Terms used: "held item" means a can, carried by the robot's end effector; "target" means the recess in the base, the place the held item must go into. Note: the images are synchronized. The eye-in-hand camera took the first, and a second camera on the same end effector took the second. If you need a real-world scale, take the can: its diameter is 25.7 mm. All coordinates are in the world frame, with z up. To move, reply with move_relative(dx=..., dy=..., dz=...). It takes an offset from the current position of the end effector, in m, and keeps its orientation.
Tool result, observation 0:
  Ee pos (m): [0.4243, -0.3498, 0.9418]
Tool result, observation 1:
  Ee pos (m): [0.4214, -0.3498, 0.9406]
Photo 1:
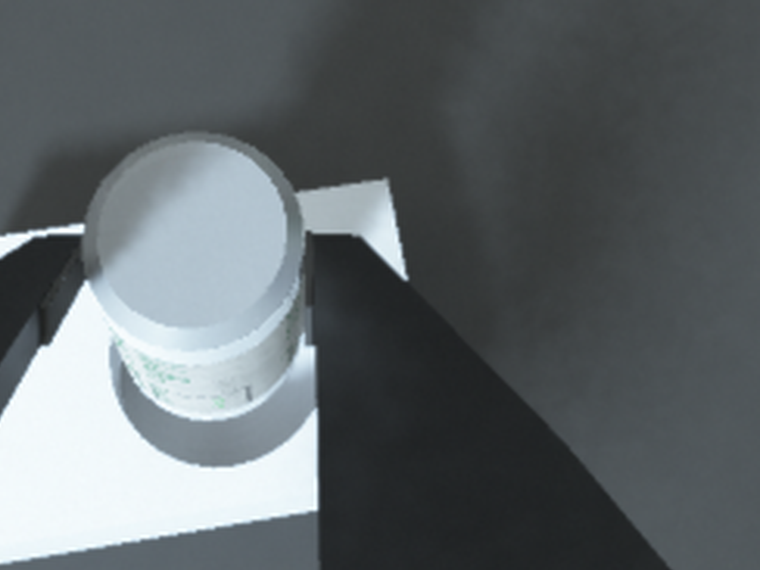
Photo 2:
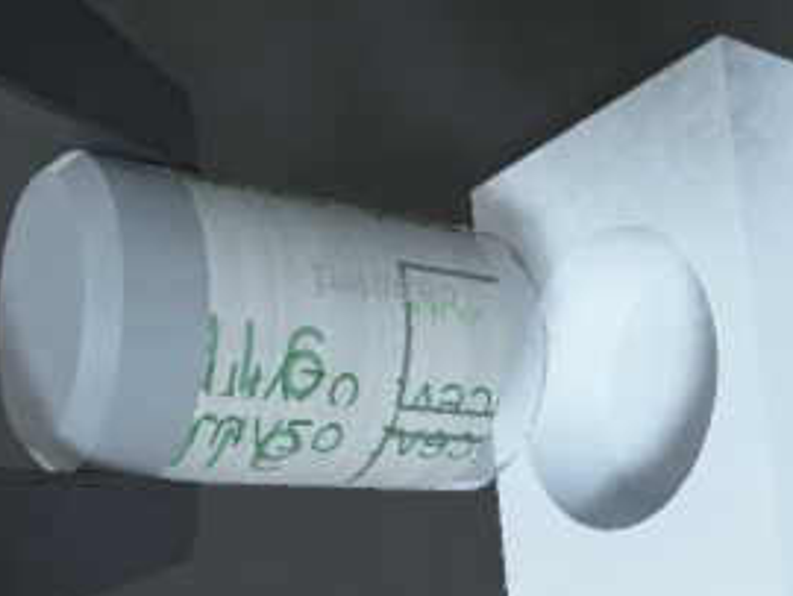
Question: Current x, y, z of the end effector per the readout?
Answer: [0.4214, -0.3498, 0.9406]
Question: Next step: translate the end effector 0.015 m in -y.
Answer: move_relative(dx=0.0000, dy=-0.0150, dz=0.0000)
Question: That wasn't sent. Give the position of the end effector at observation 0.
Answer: [0.4243, -0.3498, 0.9418]
